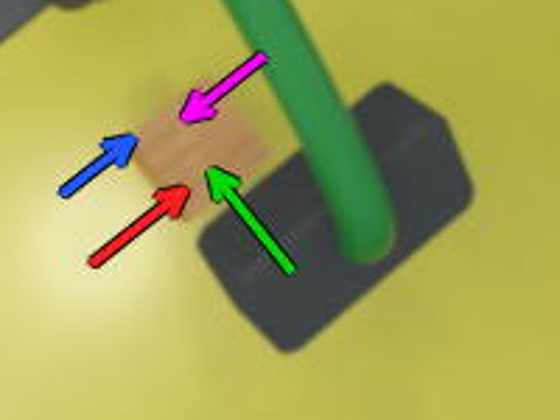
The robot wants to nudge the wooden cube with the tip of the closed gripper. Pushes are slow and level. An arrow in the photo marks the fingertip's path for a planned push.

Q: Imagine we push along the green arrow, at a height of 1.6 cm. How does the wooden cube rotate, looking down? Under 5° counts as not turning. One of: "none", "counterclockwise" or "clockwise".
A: none

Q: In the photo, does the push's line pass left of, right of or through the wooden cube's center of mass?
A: Through it

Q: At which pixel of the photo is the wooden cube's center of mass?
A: [195, 150]

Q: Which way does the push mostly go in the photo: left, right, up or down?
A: up

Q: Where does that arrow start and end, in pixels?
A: From [290, 269] to [212, 173]
